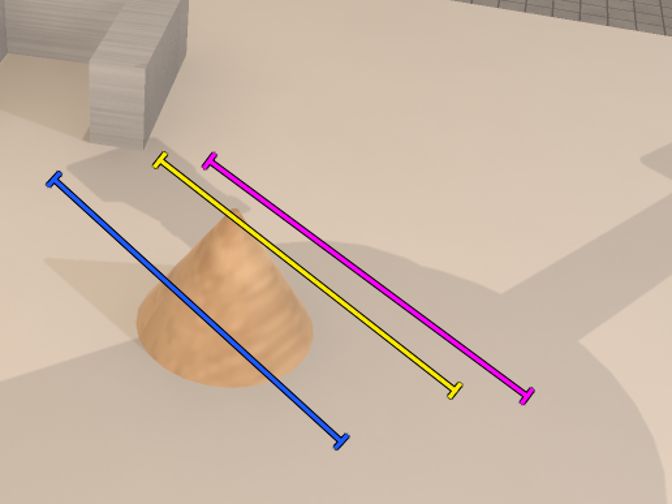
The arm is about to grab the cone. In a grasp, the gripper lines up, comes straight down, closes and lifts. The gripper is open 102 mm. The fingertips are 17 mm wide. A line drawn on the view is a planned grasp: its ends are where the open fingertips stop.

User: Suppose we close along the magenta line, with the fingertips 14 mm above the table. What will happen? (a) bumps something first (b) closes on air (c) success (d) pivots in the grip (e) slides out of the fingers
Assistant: b
